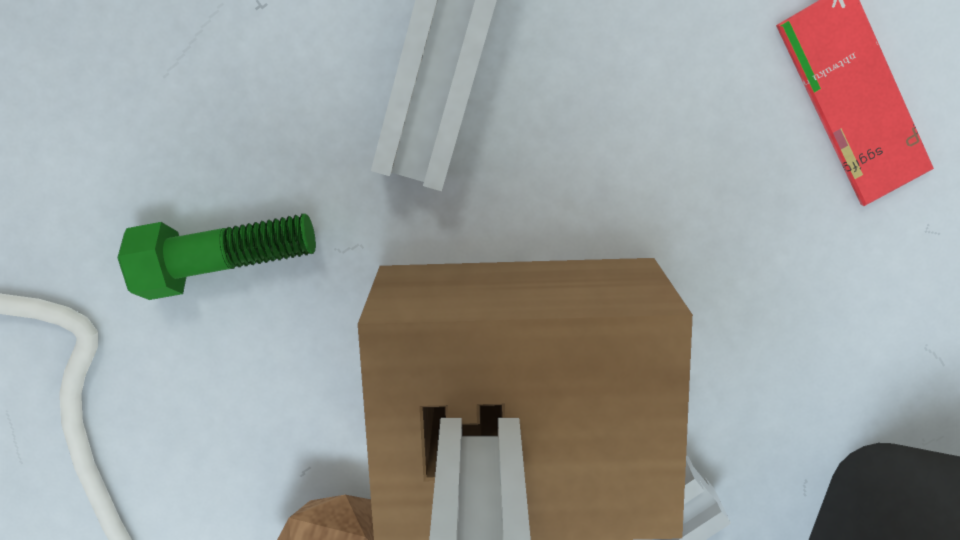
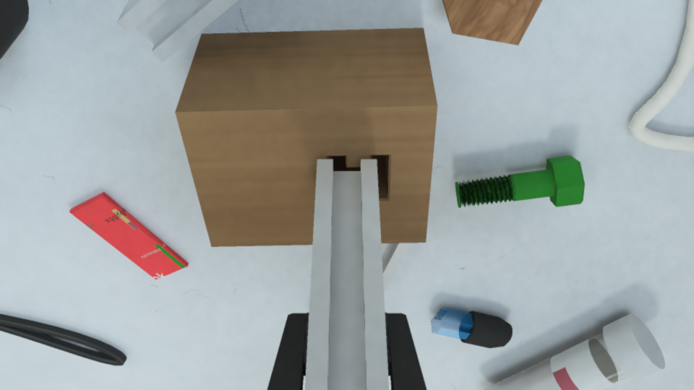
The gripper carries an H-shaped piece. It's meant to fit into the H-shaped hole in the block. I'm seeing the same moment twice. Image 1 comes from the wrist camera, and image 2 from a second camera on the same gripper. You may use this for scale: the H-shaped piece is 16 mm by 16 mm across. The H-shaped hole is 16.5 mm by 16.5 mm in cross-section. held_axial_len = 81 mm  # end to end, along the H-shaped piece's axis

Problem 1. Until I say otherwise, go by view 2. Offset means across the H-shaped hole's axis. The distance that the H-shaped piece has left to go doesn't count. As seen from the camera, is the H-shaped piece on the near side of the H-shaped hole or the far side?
near

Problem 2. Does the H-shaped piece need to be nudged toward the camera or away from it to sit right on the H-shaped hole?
Away from it

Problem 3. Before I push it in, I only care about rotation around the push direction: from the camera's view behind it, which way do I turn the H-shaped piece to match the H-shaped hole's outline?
Counterclockwise

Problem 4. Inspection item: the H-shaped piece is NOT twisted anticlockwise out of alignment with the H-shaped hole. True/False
True

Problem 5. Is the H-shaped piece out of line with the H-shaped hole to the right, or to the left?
left
